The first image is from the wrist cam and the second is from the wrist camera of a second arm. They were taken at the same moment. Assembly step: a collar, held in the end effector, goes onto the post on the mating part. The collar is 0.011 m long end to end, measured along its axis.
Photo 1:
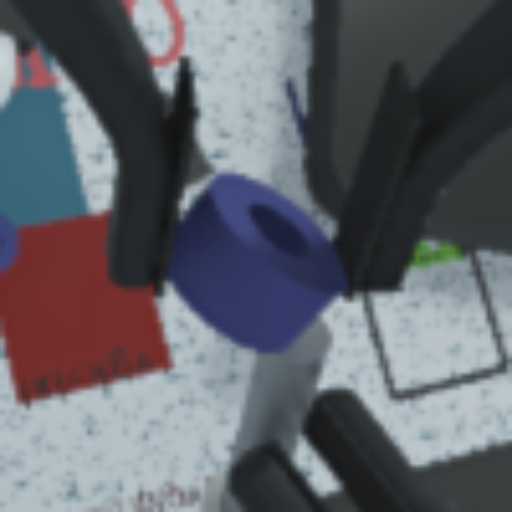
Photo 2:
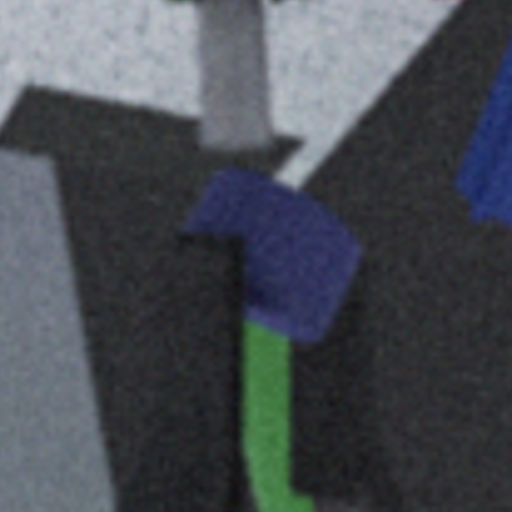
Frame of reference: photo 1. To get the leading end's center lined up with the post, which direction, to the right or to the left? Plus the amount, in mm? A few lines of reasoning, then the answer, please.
Leading end at [224, 292], post at [297, 334]
Gap along the axis ≈ 8.3 mm
Pushed straight on, it lands at [217, 330]
Its miss has a component of 79.3 px to the left
Scale that way ≈ 7.79 px/mm
Offset = 79.3 / 7.79 = 10.2 mm
Answer: Right, 10.2 mm
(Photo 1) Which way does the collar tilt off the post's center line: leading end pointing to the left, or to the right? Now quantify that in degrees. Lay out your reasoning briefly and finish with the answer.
Leading end at [224, 292]
10 mm back along its center line: [274, 237]
If it were straight, that would be at [235, 243]
The difference has a component of 35.6 px to the right
At about 8.38 px/mm, that's 35.6 / 8.38 = 4.2 mm
Its tail end leans asin(4.2 / 10) = 25° that way, so its leading end points to the left
Answer: Left, 25°
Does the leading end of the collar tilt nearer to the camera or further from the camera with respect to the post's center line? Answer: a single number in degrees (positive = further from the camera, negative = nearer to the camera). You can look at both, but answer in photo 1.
-25
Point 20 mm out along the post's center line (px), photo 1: [326, 238]
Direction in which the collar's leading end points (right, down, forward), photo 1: [-0.52, 0.71, 0.48]
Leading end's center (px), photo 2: [285, 217]
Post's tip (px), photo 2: [237, 145]
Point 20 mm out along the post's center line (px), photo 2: [247, 313]
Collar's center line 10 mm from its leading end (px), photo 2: [250, 283]
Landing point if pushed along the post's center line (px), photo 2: [280, 152]
